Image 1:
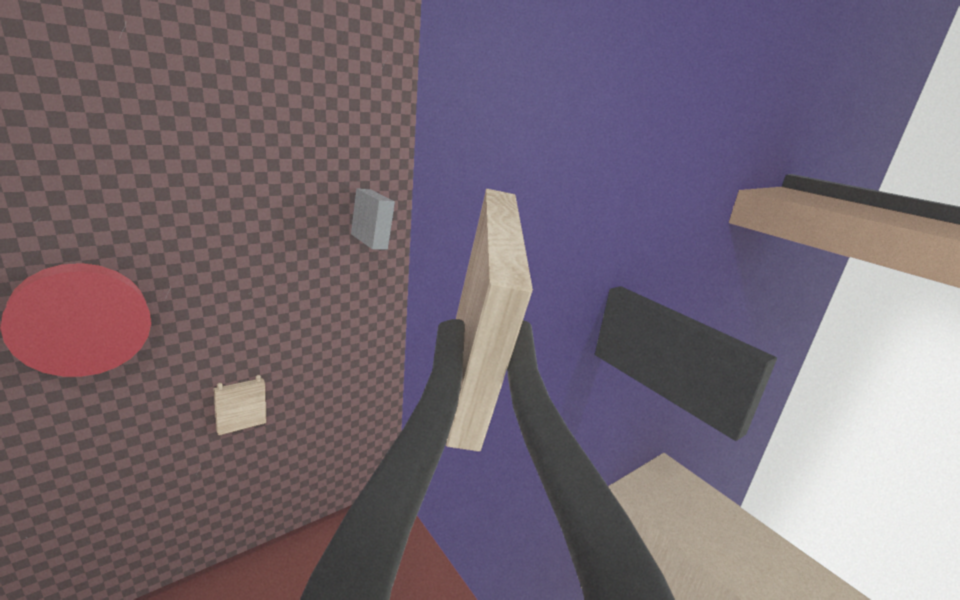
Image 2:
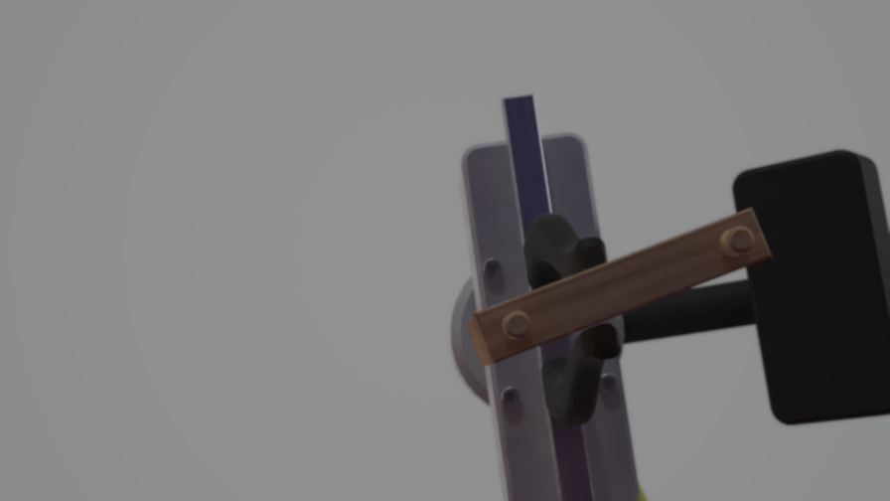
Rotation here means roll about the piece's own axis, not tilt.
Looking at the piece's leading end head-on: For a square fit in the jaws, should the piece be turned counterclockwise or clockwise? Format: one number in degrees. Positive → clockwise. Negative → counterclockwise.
13

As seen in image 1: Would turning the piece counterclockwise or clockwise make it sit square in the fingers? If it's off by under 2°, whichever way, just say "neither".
Counterclockwise

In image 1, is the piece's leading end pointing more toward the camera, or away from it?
Away
